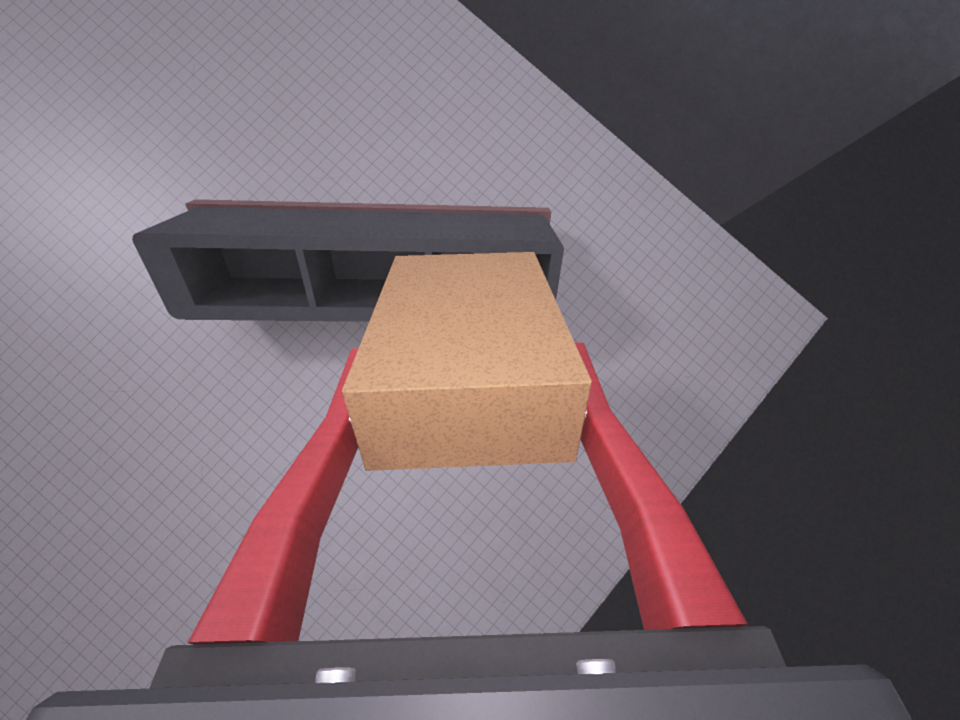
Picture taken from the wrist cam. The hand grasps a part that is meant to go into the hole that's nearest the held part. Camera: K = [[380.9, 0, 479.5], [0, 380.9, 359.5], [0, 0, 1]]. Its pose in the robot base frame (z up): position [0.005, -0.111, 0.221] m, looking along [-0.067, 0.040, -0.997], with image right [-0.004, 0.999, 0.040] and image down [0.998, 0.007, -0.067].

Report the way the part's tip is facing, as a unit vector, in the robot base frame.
[-0.63, -0.01, -0.78]

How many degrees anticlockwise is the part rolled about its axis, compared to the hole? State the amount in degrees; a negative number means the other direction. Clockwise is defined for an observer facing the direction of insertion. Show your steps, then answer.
Across its tip, its midline runs from (400, 287) to (531, 283)
Matched to the hole, that would run from (400, 284) to (531, 285)
So it's rolled about 3° anticlockwise
Answer: 3

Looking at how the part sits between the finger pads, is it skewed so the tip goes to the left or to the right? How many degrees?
1 degree left

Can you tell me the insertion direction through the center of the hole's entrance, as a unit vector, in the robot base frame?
[-0.63, 0.00, -0.78]

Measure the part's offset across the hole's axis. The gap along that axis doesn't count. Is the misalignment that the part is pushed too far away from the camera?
No

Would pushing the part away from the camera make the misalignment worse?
No

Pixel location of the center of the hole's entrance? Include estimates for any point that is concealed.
(490, 282)

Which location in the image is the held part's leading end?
(466, 285)

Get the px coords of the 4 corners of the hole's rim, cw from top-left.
(432, 252), (551, 254), (543, 309), (434, 308)

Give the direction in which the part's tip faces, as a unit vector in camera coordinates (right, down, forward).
[-0.04, -0.58, 0.82]

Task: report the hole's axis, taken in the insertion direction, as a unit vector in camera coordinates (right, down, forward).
[-0.03, -0.58, 0.82]

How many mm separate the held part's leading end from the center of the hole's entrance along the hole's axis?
35.6 mm

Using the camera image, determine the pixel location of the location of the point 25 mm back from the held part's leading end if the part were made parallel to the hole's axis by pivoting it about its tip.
(466, 313)

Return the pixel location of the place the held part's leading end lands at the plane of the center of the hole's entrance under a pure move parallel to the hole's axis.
(466, 255)
